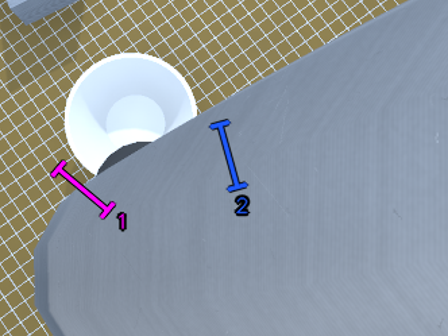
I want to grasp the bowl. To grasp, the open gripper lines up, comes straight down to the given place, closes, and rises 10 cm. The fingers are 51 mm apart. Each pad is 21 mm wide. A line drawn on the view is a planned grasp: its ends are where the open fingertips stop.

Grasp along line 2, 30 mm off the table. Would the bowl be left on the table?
Yes.
